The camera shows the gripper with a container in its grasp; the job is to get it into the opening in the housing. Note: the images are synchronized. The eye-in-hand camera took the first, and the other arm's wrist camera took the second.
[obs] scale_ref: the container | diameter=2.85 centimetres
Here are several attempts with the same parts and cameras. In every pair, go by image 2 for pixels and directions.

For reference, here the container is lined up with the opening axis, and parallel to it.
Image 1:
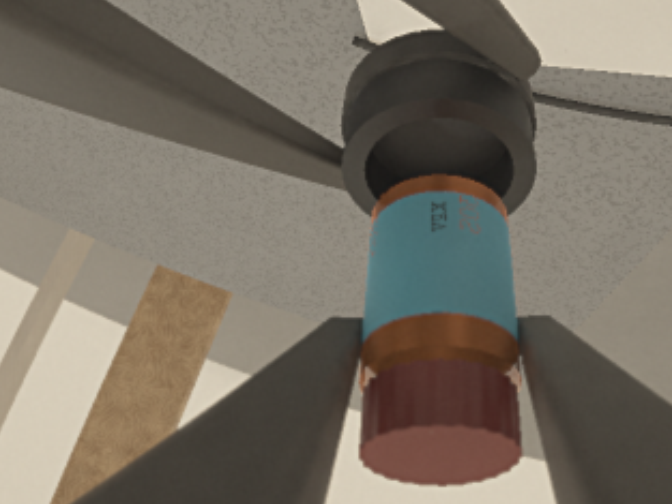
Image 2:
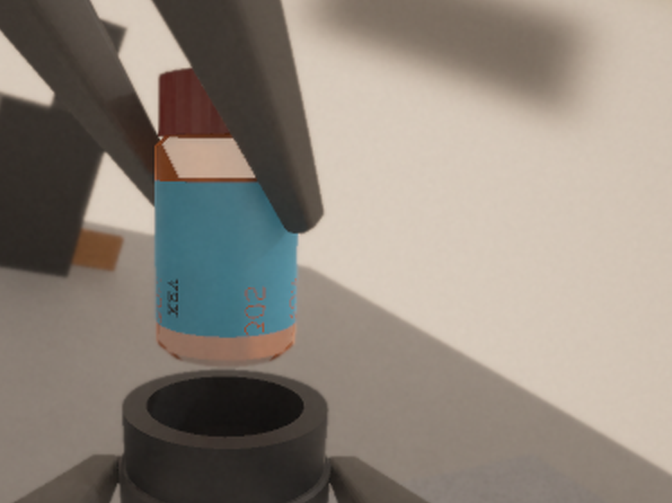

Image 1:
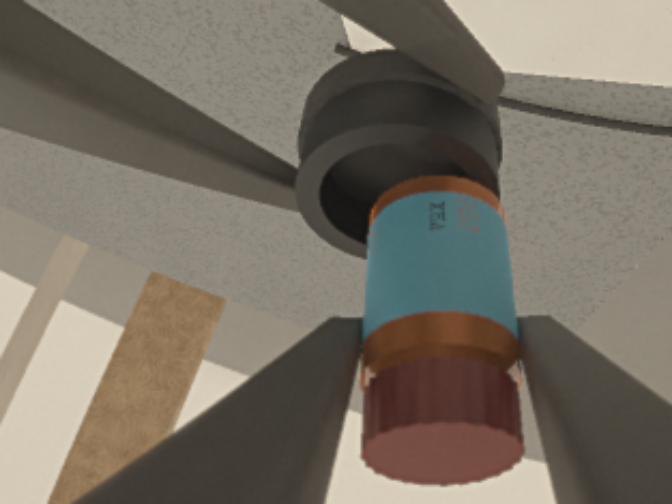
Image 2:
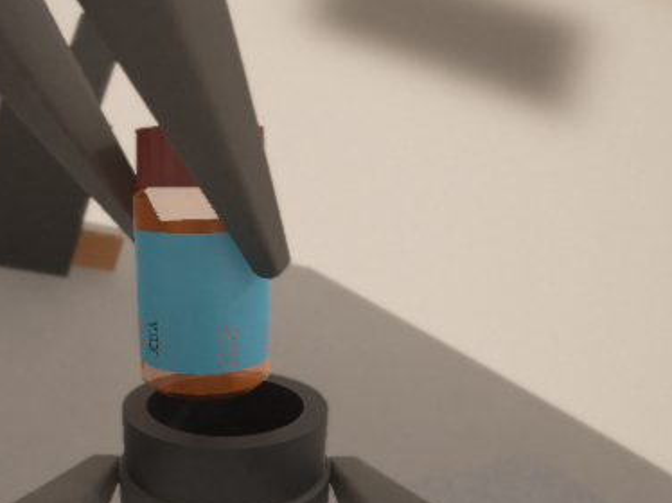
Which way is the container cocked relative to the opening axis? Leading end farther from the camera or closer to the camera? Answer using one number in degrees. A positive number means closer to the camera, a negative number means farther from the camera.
0
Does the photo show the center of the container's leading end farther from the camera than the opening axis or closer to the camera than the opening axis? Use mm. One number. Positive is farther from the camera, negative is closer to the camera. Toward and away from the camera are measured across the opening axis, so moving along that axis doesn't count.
8
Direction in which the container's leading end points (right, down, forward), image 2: [0.02, 0.99, 0.15]

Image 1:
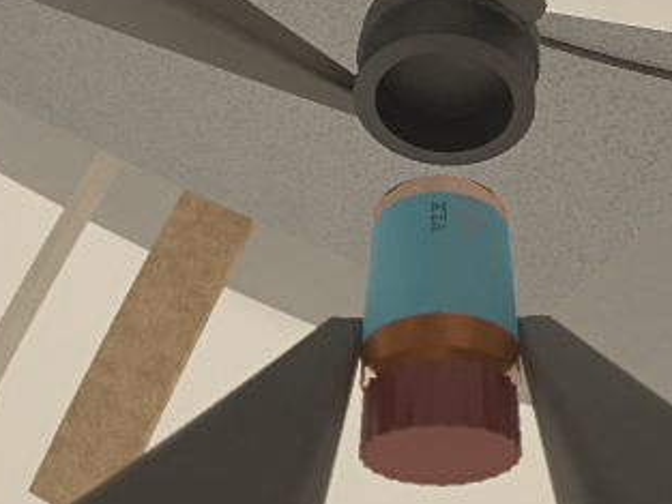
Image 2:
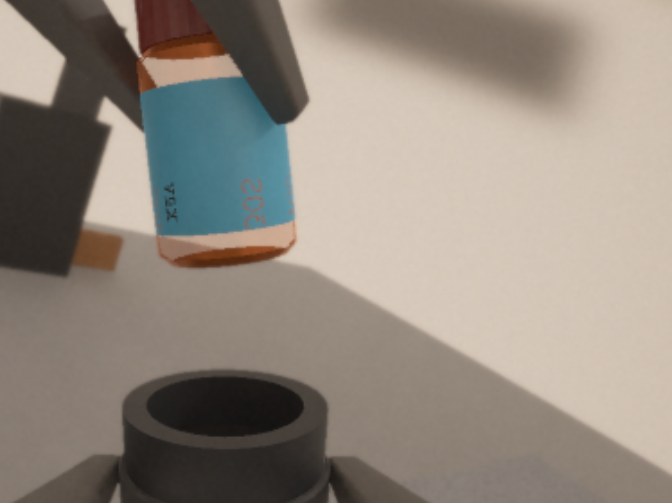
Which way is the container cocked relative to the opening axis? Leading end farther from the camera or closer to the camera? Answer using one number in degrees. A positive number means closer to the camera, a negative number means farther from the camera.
0
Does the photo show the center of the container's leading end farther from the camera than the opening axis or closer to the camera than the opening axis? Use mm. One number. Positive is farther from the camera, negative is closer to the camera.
3
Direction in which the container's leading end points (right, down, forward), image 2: [0.11, 0.98, 0.15]

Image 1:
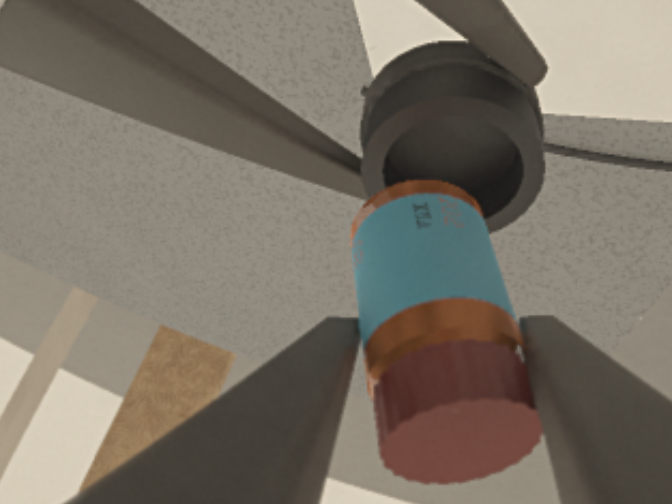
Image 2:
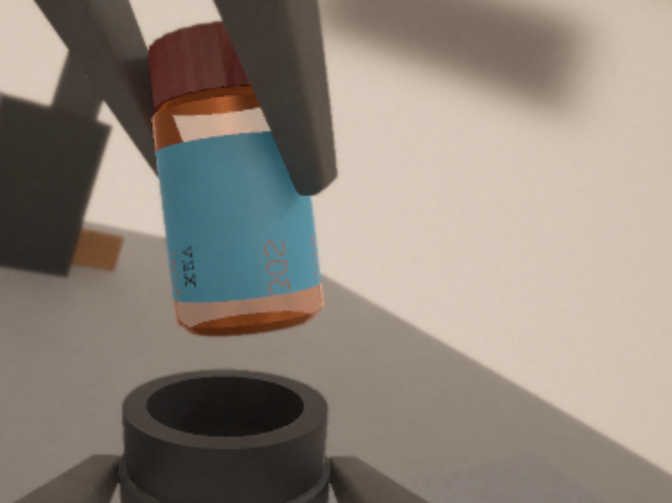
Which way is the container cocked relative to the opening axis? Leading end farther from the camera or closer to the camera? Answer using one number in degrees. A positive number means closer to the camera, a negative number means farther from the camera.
6
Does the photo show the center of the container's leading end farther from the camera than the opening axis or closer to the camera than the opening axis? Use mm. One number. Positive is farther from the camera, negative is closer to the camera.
-7
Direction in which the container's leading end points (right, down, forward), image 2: [0.12, 0.99, 0.05]
